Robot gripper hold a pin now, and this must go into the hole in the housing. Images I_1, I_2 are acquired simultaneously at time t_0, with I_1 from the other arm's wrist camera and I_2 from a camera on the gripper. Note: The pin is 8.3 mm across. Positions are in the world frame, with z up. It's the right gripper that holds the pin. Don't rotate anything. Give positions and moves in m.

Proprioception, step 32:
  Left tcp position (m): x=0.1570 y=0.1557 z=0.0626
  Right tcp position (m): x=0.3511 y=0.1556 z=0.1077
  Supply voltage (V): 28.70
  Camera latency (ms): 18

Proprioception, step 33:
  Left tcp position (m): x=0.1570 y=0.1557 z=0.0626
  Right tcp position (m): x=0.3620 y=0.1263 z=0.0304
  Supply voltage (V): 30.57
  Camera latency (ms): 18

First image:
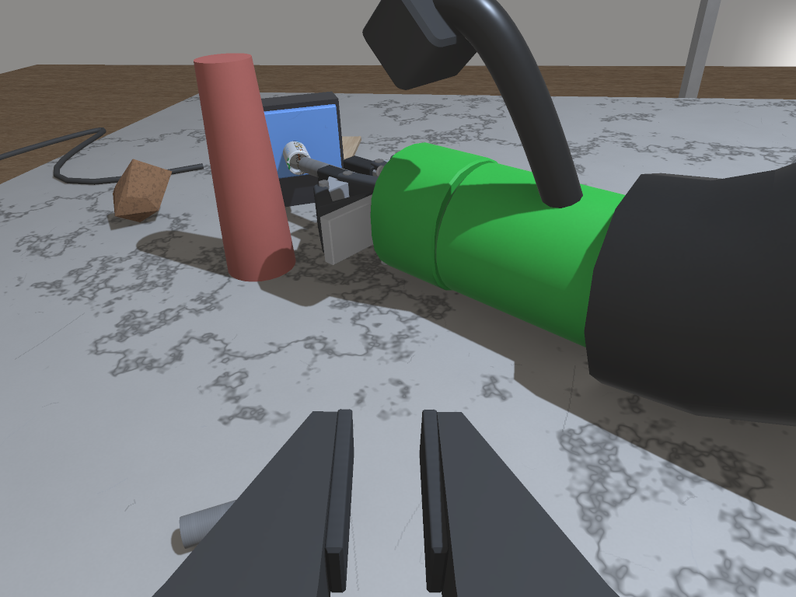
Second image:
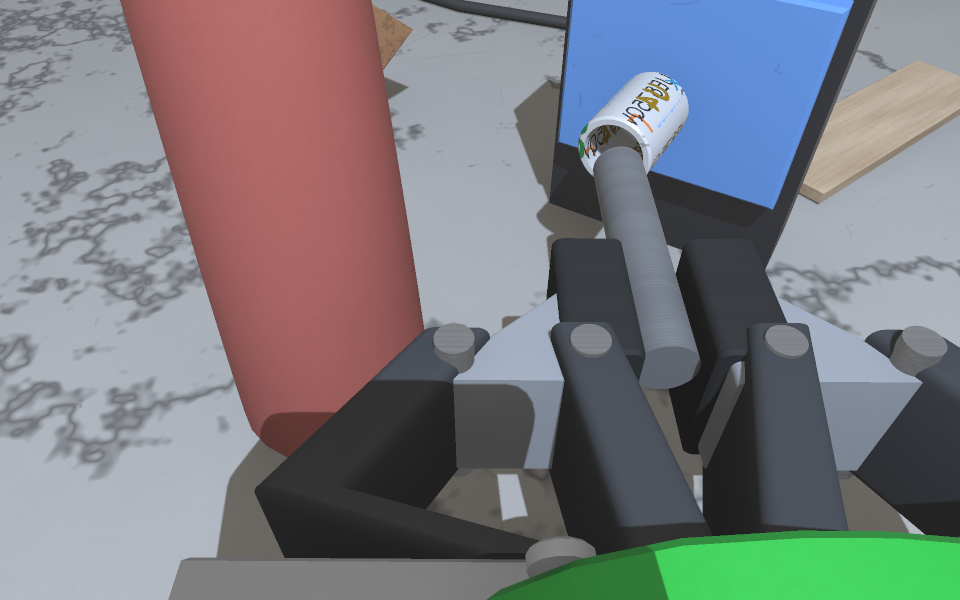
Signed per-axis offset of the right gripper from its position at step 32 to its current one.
x=0.0109 y=-0.0293 z=-0.0773
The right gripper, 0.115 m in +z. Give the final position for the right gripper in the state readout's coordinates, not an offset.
x=0.3620 y=0.1263 z=0.1454
